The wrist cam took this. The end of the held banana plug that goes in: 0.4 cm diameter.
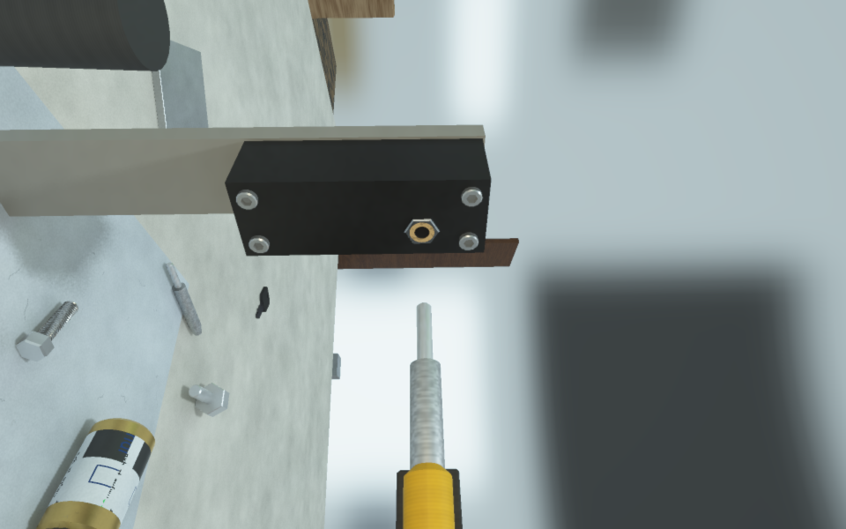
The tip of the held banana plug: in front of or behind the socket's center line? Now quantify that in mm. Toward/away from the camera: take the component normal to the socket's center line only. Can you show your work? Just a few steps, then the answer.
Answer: Tip at (423, 305), socket at (421, 232)
Gap along the axis ≈ 31.9 mm
Pushed straight in, it lands at (421, 231)
Its miss has a component of 1.2 px toward the viewer
Scale that way ≈ 2.52 px/mm
Offset = 1.2 / 2.52 = 0.5 mm
Answer: 0.5 mm in front
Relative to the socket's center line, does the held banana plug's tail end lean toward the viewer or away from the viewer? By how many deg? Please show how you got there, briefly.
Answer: Tip at (423, 305)
30 mm back along its center line: (426, 412)
If it were straight, that would be at (426, 402)
The difference has a component of 11.5 px away from the viewer
At about 2.48 px/mm, that's 11.5 / 2.48 = 4.6 mm
Its tail end leans asin(4.6 / 30) = 9° that way, so its tip points toward the viewer
Answer: 9° away
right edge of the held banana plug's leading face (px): (429, 305)
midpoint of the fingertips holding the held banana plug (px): (429, 482)
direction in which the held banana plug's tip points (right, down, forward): [-0.02, -0.77, 0.63]
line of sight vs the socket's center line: 38°
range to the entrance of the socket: 16.5 cm
